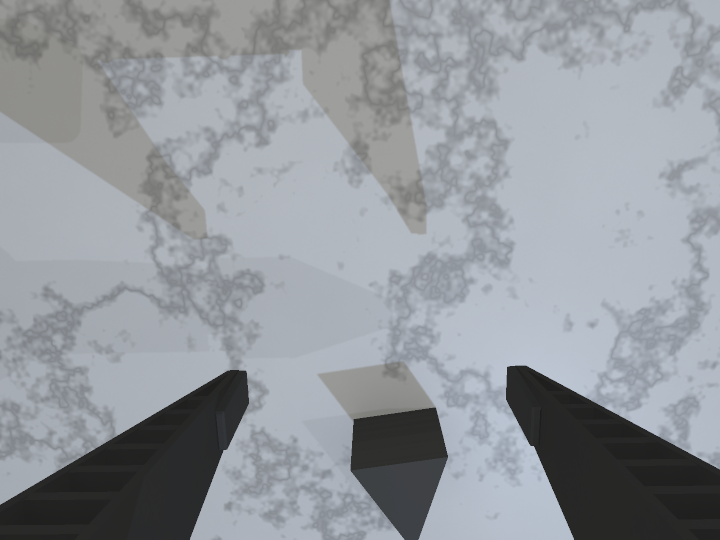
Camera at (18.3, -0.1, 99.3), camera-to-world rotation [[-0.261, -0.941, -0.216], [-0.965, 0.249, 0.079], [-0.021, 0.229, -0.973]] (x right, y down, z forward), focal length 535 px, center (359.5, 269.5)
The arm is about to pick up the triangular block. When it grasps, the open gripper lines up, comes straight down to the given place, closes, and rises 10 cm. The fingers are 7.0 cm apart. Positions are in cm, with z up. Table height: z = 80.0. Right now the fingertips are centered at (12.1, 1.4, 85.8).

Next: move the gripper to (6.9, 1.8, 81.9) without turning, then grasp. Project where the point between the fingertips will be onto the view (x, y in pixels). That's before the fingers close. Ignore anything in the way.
(401, 467)

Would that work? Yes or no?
Yes

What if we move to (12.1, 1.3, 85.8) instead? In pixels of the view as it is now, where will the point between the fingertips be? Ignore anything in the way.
(381, 383)

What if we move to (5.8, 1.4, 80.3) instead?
(414, 464)

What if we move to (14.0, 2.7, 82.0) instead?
(325, 292)
